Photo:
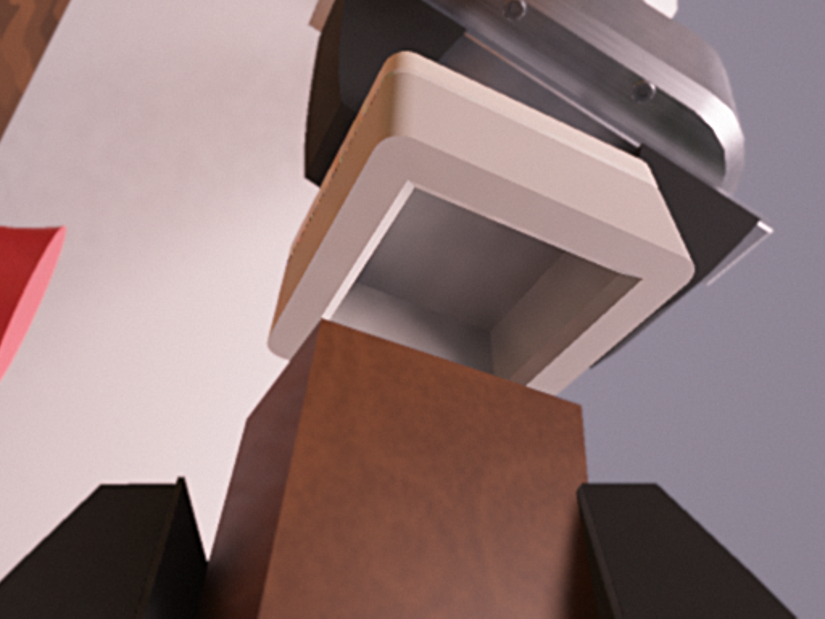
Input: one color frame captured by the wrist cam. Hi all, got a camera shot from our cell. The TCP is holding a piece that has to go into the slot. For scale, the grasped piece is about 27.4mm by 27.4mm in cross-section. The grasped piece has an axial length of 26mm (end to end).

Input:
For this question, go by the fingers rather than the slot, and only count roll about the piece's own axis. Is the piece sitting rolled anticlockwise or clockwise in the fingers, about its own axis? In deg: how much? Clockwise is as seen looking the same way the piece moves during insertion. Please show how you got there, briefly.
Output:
Across its leading end, its midline runs from [278, 375] to [505, 445]
Square in the fingers, that would run from [274, 397] to [523, 427]
So it's rolled about 24° clockwise
Answer: Clockwise, 24°

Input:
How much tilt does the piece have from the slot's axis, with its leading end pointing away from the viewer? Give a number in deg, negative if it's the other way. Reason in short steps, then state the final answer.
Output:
If it were straight, the piece would be seen about 57° from end-on
It's seen about 66° from end-on
Its back end leans 66 - 57 = 9° away from the viewer, so its leading end points toward the viewer
Answer: -9

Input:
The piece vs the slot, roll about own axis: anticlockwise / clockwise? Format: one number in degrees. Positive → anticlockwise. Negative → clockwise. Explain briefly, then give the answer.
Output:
Across its leading end, its midline runs from [278, 375] to [505, 445]
Matched to the slot, that would run from [278, 374] to [504, 445]
So it's rolled about 1° anticlockwise
Answer: 1

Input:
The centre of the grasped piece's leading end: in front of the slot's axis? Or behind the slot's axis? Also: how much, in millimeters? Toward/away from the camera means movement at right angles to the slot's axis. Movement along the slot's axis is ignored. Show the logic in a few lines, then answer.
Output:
Leading end at [396, 412], slot at [461, 313]
Gap along the axis ≈ 23.6 mm
Pushed straight in, it lands at [403, 263]
Its miss has a component of 50.0 px toward the viewer
Scale that way ≈ 4.93 px/mm
Offset = 50.0 / 4.93 = 10.1 mm
Answer: In front, 10.1 mm

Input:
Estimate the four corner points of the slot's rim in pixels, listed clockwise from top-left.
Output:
[414, 195], [623, 282], [496, 401], [320, 340]

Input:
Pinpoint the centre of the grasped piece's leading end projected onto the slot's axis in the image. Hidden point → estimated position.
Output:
[469, 462]

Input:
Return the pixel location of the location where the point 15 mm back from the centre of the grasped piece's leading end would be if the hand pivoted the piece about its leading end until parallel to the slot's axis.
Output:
[390, 554]
